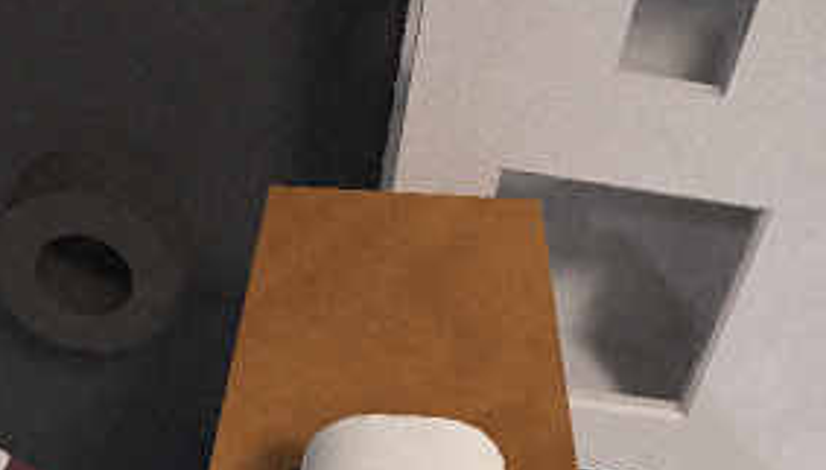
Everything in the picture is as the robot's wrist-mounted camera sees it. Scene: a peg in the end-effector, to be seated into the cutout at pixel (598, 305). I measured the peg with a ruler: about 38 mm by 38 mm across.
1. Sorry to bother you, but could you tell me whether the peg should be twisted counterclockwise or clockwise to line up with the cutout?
Clockwise

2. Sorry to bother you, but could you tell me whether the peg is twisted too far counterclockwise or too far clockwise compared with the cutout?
Counterclockwise

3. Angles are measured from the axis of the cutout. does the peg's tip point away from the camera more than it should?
yes

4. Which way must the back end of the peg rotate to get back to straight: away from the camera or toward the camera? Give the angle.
Away from the camera, 3°

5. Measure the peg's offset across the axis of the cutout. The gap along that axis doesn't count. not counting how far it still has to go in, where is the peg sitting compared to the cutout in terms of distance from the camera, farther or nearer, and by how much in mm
nearer, 3.5 mm

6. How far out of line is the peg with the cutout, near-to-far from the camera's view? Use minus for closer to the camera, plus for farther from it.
-3.5 mm

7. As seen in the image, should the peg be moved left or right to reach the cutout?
Right

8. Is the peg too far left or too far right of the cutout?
left
